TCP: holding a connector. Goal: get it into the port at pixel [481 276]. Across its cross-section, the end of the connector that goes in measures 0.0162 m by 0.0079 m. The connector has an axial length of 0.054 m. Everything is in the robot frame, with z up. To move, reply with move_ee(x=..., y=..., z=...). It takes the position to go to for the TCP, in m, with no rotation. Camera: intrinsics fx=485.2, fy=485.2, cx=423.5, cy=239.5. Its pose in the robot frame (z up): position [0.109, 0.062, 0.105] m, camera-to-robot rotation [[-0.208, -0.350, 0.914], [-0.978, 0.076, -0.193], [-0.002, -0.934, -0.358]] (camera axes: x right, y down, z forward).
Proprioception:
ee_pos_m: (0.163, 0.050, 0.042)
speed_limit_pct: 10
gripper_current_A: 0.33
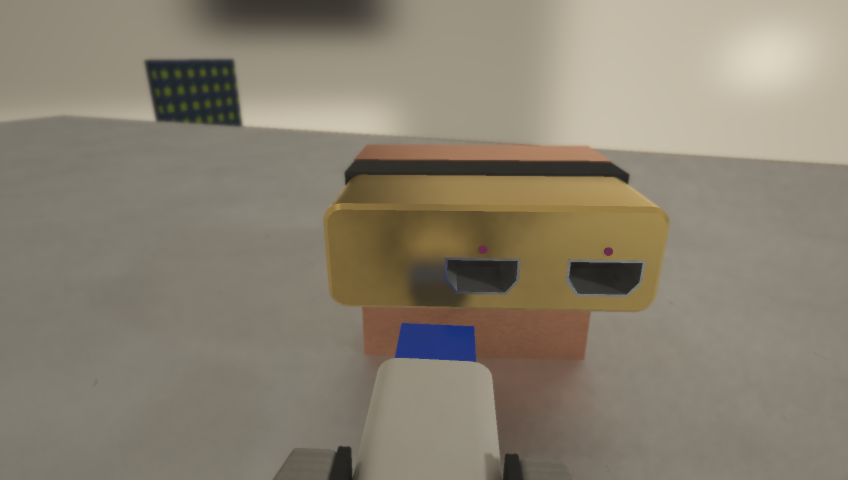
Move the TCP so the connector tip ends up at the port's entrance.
move_ee(x=0.171, y=0.037, z=0.053)

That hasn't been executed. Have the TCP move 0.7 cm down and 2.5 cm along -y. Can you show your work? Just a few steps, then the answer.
Now at (0.163, 0.050, 0.042)
Move by (0.000, -0.025, -0.007)
x: 0.163 + 0.000 = 0.163
y: 0.050 - 0.025 = 0.025
z: 0.042 - 0.007 = 0.035
Answer: move_ee(x=0.163, y=0.025, z=0.035)
